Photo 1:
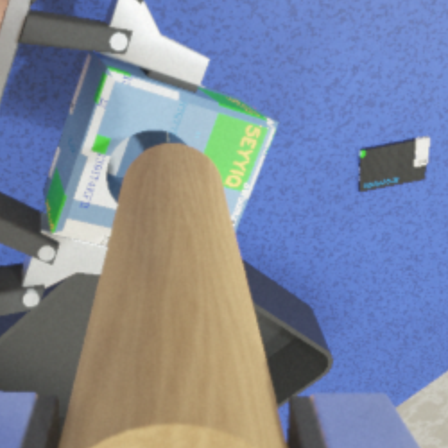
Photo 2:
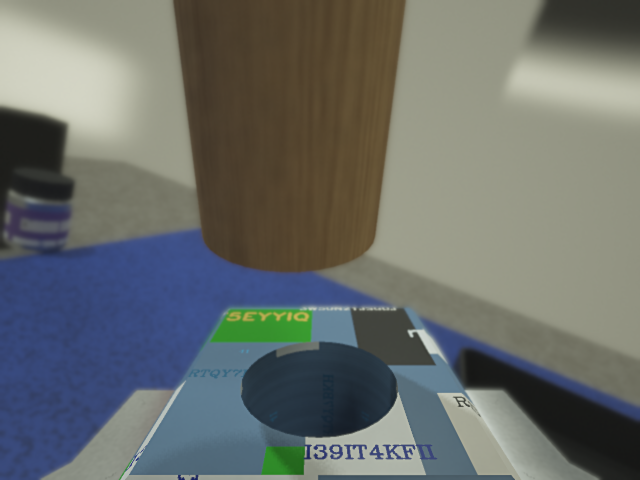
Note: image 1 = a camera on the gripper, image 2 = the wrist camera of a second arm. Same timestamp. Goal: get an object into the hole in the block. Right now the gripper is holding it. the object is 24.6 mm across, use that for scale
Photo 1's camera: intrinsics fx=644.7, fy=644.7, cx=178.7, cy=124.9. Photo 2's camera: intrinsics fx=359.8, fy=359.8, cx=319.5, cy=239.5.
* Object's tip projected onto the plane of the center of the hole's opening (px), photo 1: (147, 157)
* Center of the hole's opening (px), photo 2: (319, 379)
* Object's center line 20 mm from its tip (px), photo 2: (291, 74)

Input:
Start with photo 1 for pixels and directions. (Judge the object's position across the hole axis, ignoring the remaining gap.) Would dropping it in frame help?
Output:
Yes

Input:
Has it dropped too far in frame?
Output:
No
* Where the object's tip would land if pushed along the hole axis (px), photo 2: (293, 389)
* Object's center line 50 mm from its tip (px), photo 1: (172, 291)
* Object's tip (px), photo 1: (172, 192)

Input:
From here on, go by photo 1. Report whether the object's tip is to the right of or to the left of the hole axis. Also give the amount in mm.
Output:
Left, 1 mm

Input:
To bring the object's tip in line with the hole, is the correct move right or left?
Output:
Right

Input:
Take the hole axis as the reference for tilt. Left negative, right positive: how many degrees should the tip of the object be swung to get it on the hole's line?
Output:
-15°

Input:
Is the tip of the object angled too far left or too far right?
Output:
Too far right
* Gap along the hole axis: 27 mm
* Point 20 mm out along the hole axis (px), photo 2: (319, 265)
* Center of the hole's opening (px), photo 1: (151, 173)

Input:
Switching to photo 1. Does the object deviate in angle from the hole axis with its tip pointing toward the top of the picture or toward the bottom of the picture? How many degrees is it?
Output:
Down, 3°

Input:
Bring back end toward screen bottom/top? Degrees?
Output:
Toward screen bottom, 3°
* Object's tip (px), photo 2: (290, 226)
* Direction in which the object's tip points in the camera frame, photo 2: [-0.04, 0.88, 0.47]
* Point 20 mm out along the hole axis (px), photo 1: (169, 200)
